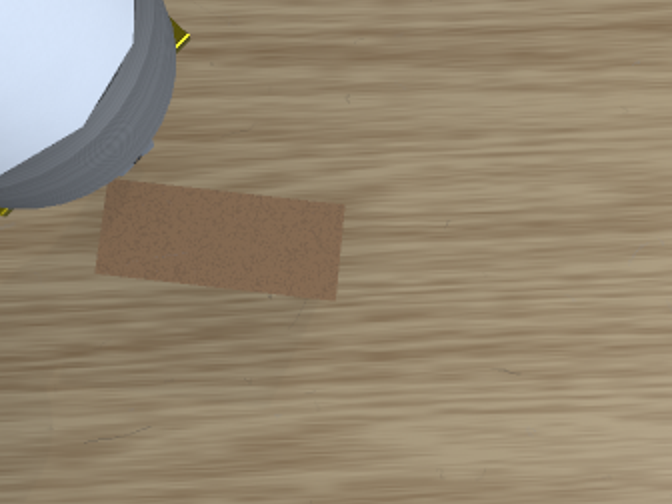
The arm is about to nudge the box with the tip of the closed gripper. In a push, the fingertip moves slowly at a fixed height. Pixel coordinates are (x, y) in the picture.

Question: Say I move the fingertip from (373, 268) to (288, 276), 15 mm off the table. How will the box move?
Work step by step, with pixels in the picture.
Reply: In the picture, it goes mostly left.
The center of mass is at (225, 242).
The push's line passes below the center of mass.
Pushing left, below the center of mass, turns it clockwise.
Answer: It slides, and turns clockwise by about 20° (seen from above).
